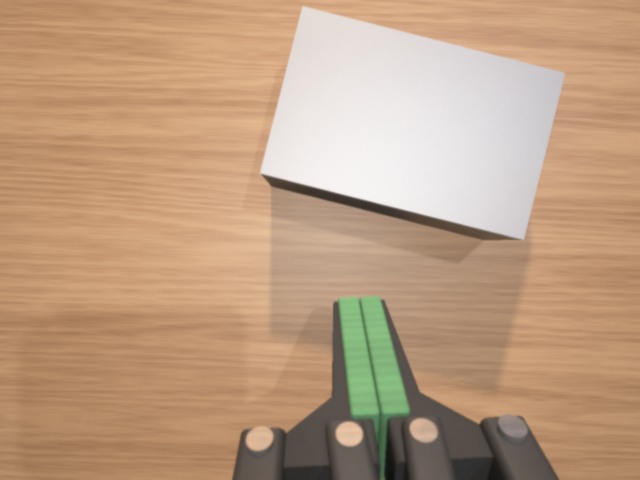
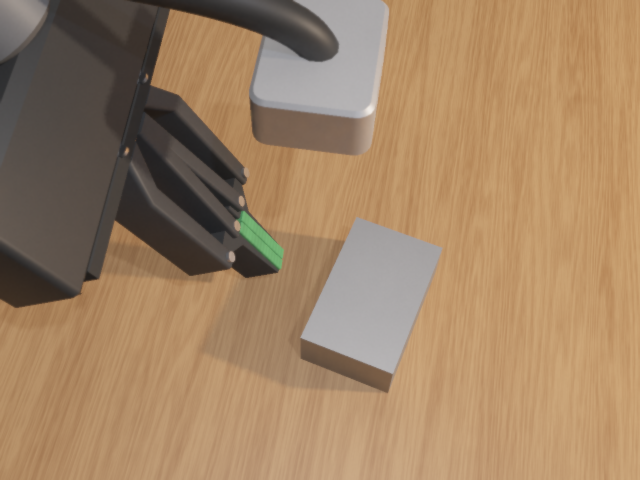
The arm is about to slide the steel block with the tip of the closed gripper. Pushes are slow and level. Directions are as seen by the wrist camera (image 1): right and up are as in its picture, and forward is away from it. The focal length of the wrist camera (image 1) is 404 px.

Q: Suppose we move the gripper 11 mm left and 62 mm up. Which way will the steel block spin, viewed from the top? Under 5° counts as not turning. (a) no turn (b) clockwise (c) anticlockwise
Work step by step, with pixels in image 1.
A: The push goes from (358, 327) to (317, 101).
In image 1, it goes mostly up.
The center of mass is at (403, 135).
The push's line passes left of the center of mass.
Pushing up, left of the center of mass, turns it clockwise.
Answer: b

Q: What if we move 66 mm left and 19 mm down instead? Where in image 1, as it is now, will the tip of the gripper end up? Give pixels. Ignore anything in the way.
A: (116, 397)

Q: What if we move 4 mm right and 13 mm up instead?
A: (374, 281)
